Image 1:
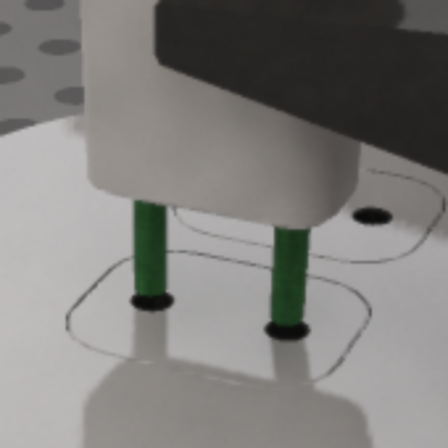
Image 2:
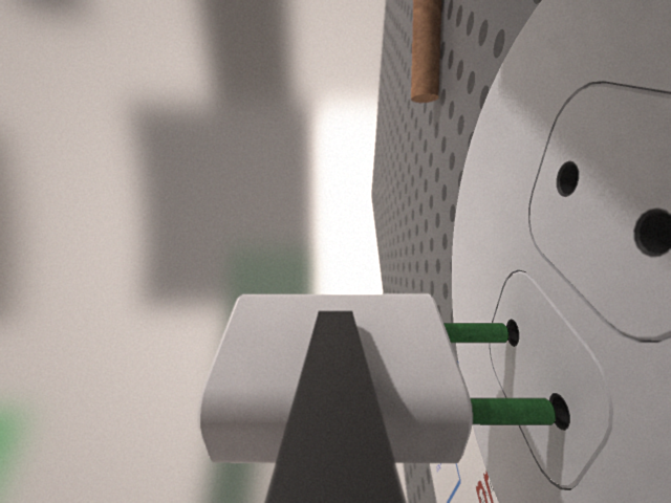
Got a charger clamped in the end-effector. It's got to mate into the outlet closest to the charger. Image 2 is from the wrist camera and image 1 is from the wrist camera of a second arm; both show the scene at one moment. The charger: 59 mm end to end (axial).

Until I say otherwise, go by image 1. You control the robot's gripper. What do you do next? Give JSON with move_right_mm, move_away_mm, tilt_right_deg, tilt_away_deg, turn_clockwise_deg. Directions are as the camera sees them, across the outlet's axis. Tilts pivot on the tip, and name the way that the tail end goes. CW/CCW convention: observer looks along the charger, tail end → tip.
{"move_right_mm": 0.2, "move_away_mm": 0.2, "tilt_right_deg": 0, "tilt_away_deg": 0, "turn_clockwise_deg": 0}

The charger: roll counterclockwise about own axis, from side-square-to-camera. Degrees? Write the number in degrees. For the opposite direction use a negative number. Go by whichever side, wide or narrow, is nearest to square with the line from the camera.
-22

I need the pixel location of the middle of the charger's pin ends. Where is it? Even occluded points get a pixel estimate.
[217, 305]

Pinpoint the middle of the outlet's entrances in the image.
[218, 314]

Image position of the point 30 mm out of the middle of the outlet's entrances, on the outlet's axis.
[226, 79]

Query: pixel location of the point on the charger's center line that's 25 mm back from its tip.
[222, 111]

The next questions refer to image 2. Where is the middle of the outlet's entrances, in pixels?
[532, 367]

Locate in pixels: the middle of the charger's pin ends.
[525, 367]

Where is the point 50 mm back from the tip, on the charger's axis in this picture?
[271, 367]

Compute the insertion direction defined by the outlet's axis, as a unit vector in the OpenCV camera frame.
[1.00, 0.00, -0.01]

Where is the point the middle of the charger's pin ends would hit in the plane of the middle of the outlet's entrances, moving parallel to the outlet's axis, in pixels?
[532, 367]

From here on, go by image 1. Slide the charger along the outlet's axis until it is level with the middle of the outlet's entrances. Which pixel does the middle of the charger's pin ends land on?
[217, 315]
